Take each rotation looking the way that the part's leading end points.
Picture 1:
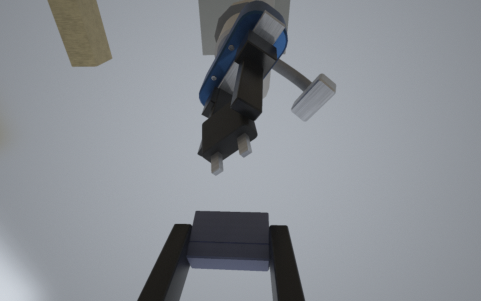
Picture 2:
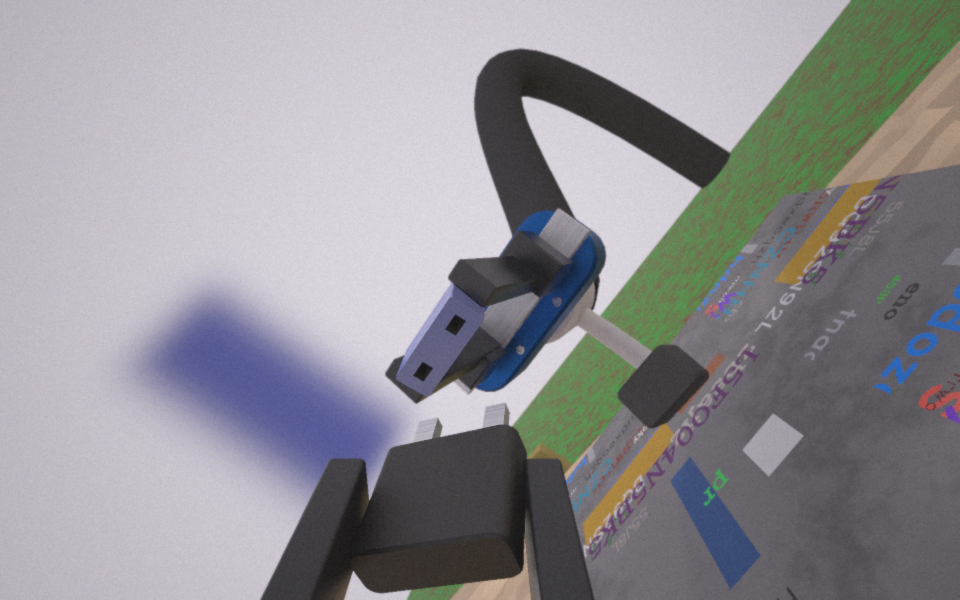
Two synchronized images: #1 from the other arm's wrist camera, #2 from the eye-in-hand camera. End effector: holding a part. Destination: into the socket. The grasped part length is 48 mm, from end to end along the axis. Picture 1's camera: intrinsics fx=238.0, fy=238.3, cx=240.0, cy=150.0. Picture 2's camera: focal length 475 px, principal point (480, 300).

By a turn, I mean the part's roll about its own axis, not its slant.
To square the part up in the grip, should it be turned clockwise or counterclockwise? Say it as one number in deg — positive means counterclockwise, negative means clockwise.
-20
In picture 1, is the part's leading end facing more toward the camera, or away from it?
toward
